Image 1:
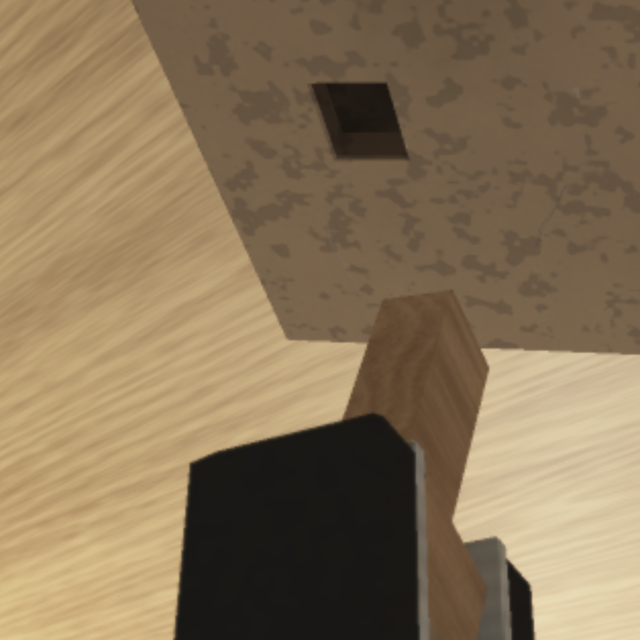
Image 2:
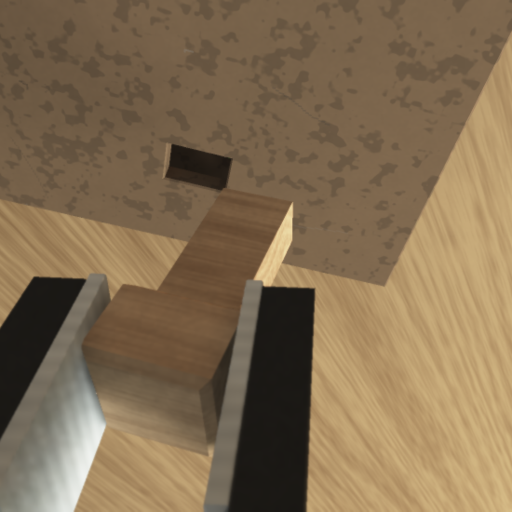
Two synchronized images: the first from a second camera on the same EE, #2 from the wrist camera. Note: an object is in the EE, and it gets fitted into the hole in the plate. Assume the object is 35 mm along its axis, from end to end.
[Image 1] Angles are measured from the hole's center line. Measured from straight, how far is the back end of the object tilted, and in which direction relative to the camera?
11°, toward the camera
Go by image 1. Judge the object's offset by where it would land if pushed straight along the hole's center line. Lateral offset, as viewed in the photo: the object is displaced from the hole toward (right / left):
Right
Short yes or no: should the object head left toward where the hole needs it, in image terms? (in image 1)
Yes
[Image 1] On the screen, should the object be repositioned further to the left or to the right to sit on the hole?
It should be repositioned further to the left.
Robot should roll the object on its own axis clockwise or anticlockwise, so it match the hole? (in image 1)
clockwise
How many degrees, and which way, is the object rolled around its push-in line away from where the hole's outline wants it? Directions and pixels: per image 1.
13° counterclockwise.
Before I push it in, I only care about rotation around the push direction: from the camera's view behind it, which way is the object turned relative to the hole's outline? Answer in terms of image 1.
Counterclockwise
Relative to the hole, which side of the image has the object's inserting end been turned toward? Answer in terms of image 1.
Right
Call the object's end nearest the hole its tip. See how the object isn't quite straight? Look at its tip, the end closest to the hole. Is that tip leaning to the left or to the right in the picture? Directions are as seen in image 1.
Right
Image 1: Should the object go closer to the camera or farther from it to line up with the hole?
Closer
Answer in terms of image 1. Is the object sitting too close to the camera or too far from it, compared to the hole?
Too far
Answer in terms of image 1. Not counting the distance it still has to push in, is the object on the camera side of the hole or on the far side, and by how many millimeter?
On the far side, 8.3 mm.
